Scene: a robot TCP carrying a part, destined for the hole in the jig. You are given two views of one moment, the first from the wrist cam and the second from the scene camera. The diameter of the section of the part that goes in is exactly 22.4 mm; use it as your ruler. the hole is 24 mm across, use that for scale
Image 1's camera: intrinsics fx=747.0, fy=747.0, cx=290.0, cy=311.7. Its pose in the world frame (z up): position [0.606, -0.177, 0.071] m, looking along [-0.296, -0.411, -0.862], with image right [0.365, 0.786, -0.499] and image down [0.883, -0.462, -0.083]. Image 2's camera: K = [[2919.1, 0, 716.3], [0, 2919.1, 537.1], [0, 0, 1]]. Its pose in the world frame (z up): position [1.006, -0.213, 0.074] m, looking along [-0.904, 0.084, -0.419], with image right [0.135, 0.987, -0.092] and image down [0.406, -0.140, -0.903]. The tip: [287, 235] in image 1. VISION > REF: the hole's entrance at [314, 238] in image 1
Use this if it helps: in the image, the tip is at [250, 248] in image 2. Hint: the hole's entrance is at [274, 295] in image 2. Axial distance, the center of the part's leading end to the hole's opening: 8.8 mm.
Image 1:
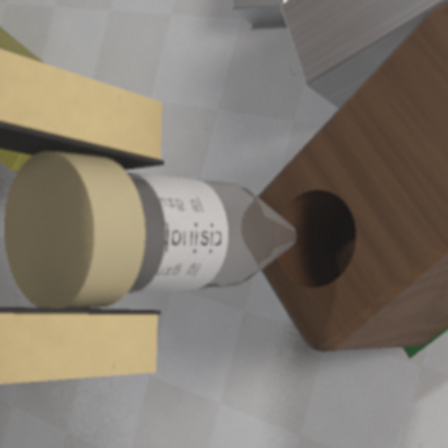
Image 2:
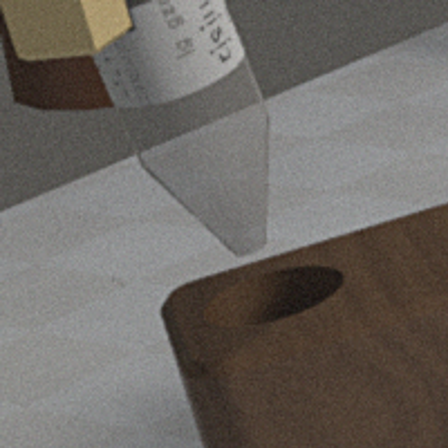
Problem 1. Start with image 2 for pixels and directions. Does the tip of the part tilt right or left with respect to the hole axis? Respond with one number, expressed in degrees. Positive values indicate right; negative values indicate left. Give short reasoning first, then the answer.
Tip at [250, 248]
30 mm back along its center line: [182, 85]
If it were straight, that would be at [198, 78]
The difference has a component of 17.8 px left
At about 6.24 px/mm, that's 17.8 / 6.24 = 2.9 mm
Its back end leans asin(2.9 / 30) = 6° that way, so its tip points right
So: 6
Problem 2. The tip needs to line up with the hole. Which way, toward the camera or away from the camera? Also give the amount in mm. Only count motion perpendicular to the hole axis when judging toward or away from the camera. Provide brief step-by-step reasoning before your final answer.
Image 2: tip at [250, 248], hole at [274, 295]
Image 1: tip at [287, 235], hole at [314, 238]
Let g be the gap along the axis, d the offset away from image 2's camera, and s the offset to the right in image 2
s ≈ -1.5 mm
In image 2 it looks 8.6 mm out along the axis: 0.94 g + 0.34 d = 8.6
In image 1 it looks 0.3 mm across the axis (down is positive): -0.71 d - 0.7 s = 0.3
Solving: g = 8.8 mm, d = 1.1 mm
So: Toward, 1.1 mm
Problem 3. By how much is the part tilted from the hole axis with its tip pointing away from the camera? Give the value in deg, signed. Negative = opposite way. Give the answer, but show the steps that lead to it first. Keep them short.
If it were straight, the part would be seen about 71° from end-on
It's seen about 70° from end-on
Its back end leans 71 - 70 = 1° toward the camera, so its tip points away from the camera
So: 1
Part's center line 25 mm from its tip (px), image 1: [211, 234]
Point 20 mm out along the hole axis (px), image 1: [264, 230]
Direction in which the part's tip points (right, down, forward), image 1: [0.63, -0.07, 0.77]
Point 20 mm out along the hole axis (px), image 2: [240, 184]
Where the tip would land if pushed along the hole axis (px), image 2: [265, 296]
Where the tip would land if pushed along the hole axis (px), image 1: [308, 239]
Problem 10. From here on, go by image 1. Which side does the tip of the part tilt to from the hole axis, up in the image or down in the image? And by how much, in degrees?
Up, 5°
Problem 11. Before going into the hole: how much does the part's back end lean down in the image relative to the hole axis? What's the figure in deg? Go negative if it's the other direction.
5
